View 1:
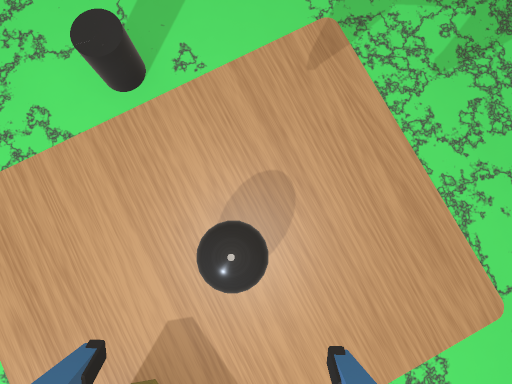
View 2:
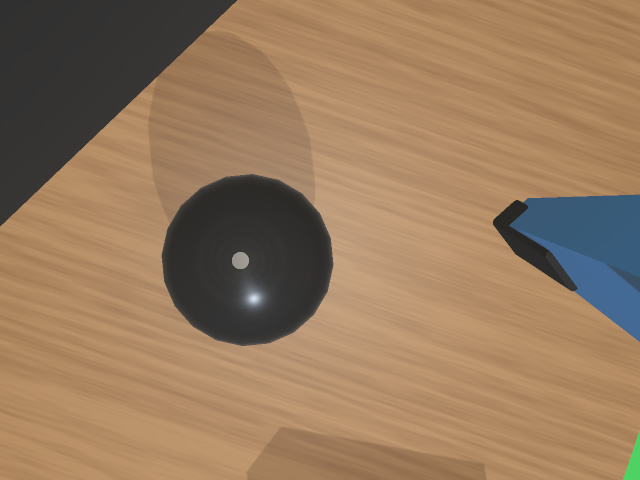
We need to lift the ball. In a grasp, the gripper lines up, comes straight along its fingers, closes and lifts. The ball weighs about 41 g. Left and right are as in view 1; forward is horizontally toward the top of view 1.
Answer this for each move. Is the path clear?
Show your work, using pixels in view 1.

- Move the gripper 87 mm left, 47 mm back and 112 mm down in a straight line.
Path of the gripper's tip: [217, 351] to [93, 380]
Height above the table: 150 mm to 38 mm
Nothing is in the way.
Answer: Yes.
